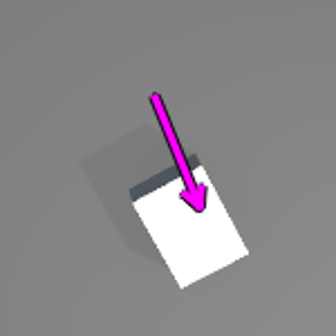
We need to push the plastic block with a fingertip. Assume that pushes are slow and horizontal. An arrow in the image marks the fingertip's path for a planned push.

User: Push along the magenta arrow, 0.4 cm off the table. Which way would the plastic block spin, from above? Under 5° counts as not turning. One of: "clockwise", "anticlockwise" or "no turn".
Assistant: clockwise
